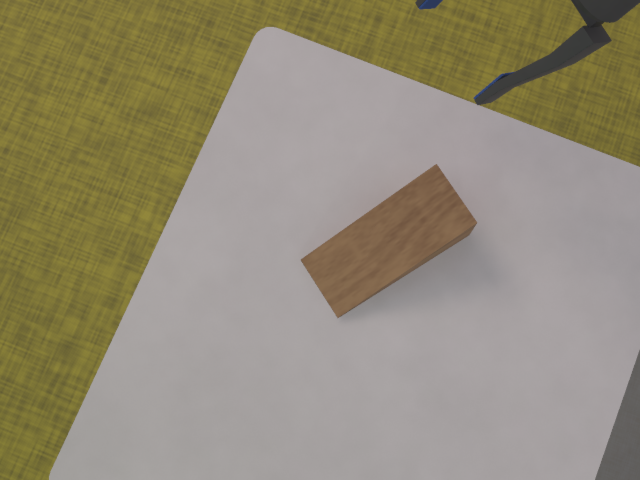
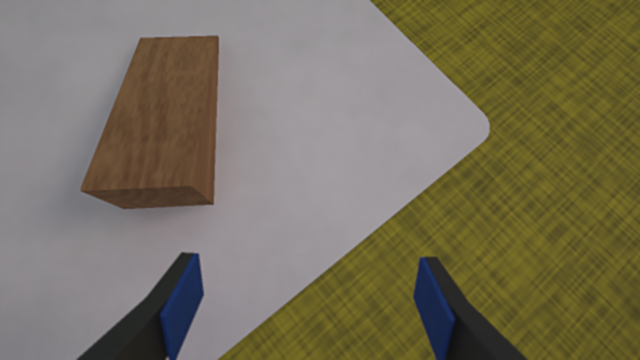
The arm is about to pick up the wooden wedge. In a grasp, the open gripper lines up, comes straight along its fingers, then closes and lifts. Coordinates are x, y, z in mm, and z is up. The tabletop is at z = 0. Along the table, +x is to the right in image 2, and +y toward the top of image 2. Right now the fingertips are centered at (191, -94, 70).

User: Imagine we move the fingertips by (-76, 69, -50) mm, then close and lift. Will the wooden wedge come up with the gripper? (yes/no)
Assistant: yes

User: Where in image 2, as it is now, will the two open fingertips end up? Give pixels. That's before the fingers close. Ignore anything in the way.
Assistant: (94, 137) and (229, 141)

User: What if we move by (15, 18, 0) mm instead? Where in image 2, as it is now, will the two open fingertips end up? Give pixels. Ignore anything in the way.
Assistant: (252, 218) and (455, 222)

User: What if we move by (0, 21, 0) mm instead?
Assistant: (208, 210) and (410, 214)

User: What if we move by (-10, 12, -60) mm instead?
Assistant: (221, 252) and (359, 255)

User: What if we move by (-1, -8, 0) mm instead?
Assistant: (196, 299) and (415, 302)

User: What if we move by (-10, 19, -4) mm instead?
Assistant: (181, 216) and (379, 220)
